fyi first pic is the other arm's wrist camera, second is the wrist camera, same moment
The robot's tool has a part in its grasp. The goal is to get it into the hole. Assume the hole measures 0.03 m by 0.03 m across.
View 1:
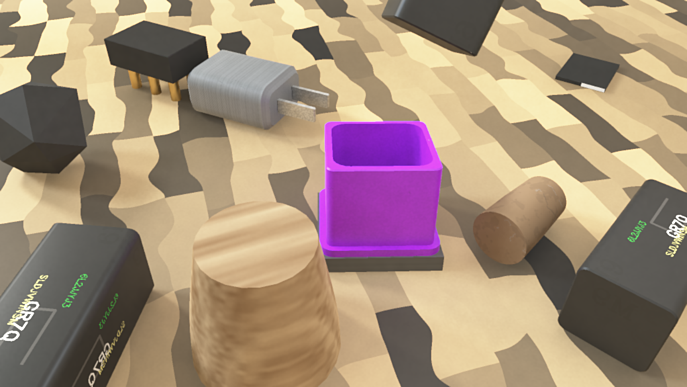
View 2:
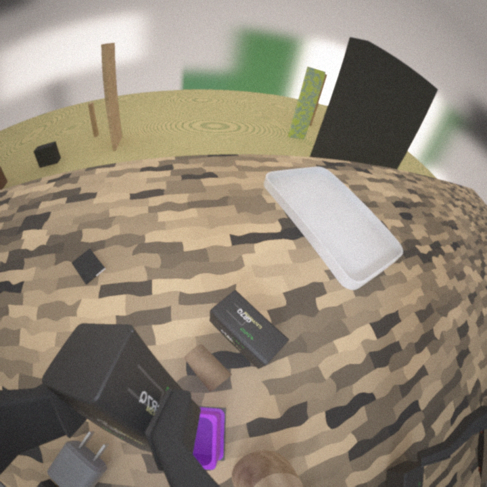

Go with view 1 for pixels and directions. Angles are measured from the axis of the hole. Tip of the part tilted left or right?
Left

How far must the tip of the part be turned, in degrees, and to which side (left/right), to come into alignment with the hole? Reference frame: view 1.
21.6 degrees, right

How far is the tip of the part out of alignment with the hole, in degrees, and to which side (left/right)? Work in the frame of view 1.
21.6 degrees, left

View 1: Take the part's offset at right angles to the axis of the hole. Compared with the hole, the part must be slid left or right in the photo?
Left

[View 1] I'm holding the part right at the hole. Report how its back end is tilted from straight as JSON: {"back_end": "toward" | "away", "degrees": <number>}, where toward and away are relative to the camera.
{"back_end": "away", "degrees": 18.6}

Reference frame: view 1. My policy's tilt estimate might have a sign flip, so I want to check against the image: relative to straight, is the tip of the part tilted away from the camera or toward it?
The tip is tilted toward the camera.
